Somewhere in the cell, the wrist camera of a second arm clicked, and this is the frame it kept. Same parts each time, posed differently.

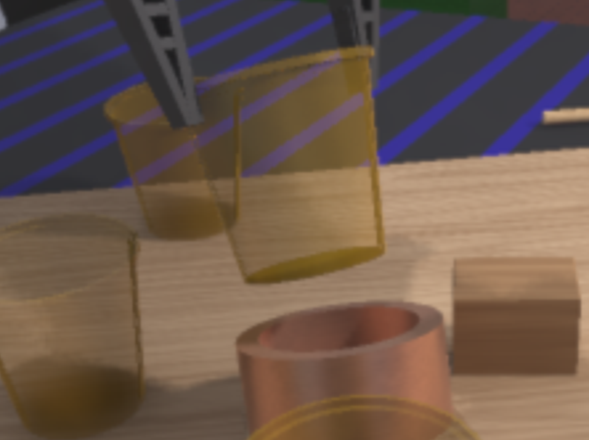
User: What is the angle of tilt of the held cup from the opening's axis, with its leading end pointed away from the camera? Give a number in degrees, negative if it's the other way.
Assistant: -3

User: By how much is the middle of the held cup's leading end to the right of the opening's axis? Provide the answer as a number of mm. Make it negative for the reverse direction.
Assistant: -4.1

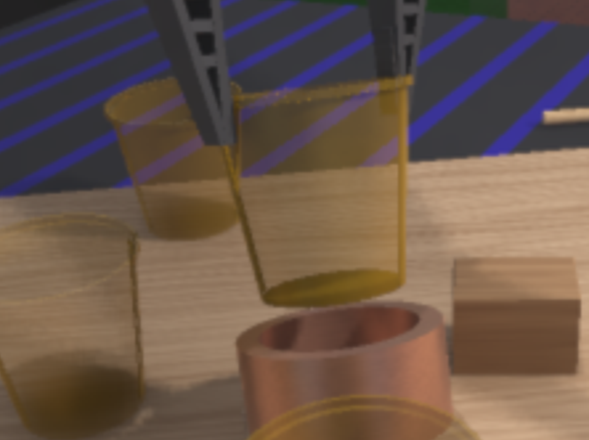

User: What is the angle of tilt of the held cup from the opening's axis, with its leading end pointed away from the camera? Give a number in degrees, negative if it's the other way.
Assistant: 0

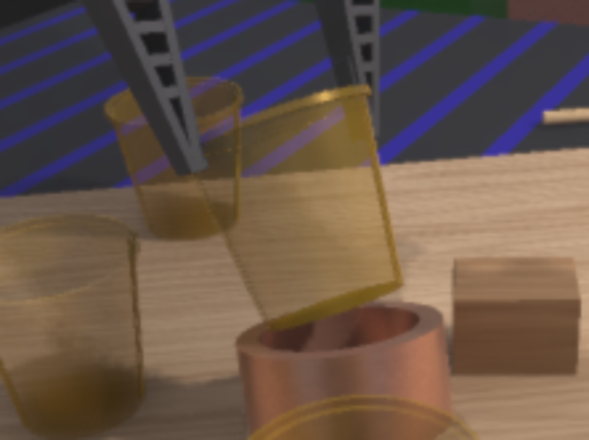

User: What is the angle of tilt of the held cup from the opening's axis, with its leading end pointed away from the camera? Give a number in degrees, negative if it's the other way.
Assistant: -8

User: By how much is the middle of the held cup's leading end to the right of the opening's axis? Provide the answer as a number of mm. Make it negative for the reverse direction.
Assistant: -0.3

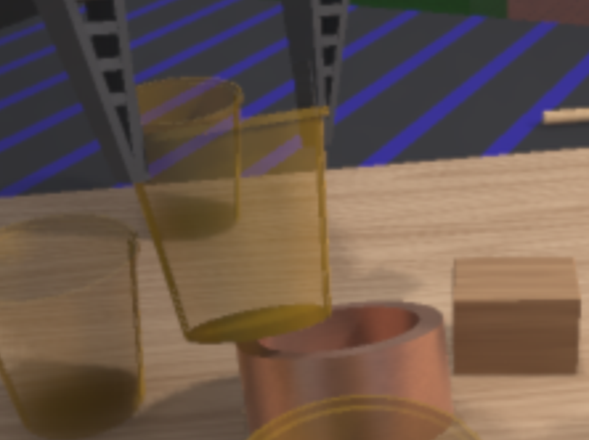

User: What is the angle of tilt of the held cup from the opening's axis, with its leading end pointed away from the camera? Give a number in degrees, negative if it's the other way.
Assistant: -3

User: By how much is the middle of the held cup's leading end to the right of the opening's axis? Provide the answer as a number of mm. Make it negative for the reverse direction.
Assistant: -20.4
